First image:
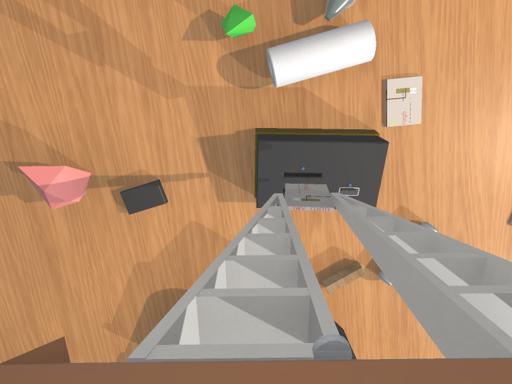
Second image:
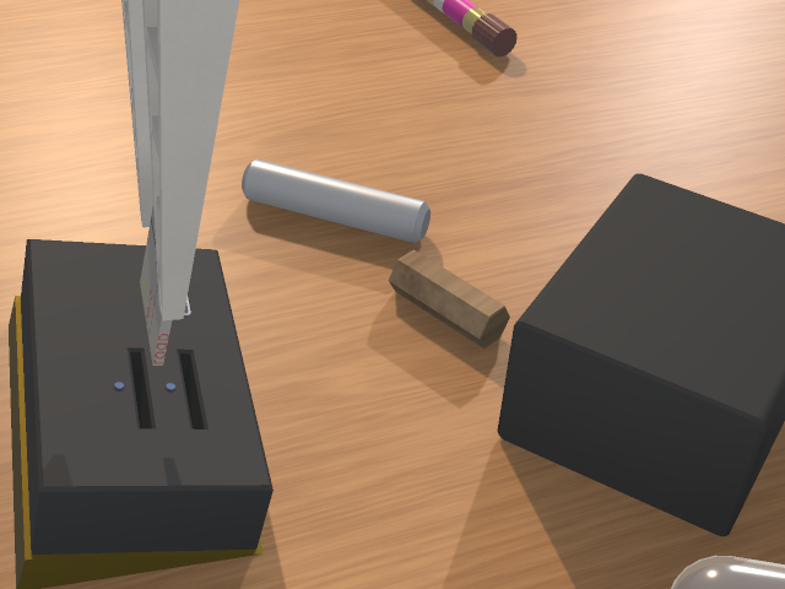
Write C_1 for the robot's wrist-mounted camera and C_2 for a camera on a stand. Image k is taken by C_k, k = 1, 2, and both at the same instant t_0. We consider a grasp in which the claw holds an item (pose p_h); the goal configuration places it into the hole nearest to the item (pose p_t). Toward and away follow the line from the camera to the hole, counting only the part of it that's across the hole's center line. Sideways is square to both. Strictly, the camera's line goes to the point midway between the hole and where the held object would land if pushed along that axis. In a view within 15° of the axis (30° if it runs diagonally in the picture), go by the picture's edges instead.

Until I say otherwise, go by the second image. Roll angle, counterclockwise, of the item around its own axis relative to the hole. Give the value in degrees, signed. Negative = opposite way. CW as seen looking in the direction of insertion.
2
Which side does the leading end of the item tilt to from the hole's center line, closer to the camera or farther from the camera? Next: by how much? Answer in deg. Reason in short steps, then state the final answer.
If it were straight, the item would be seen about 51° from end-on
It's seen about 45° from end-on
Its back end leans 51 - 45 = 6° closer to the camera, so its leading end points farther from the camera
Answer: Farther, 6°
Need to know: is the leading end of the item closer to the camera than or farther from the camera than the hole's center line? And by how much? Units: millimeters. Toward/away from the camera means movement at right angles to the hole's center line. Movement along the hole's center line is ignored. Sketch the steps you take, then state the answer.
The second image: leading end at (151, 323), hole at (141, 386)
The first image: leading end at (305, 185), hole at (302, 175)
Let g be the gap along the axis, d the offset away from the second image's camera, and s the offset to the right in the second image
s ≈ -0.3 mm
In the second image it looks 13.3 mm out along the axis: 0.74 g + 0.67 d = 13.3
In the first image it looks -0.7 mm across the axis (right is positive): 0.78 d - 0.62 s = -0.7
Solving: g = 19.0 mm, d = -1.1 mm
Answer: Closer, 1.1 mm
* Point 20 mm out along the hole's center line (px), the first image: (307, 187)
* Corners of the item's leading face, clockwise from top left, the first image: (285, 183), (326, 184), (326, 187), (285, 186)
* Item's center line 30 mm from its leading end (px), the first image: (309, 206)
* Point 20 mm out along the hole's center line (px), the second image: (154, 316)
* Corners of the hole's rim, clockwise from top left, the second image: (130, 349), (141, 350), (152, 426), (140, 426)
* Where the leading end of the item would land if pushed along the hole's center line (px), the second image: (138, 390)
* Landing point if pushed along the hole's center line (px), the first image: (300, 174)
